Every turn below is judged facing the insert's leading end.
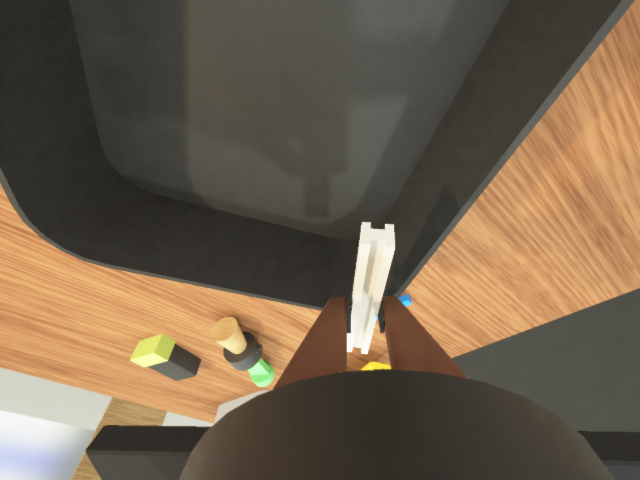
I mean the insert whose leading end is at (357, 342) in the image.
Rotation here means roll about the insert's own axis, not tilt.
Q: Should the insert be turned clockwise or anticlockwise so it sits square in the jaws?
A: clockwise
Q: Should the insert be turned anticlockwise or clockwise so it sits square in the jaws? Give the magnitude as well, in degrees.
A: clockwise, 4.7°
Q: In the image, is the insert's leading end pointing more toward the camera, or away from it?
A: away
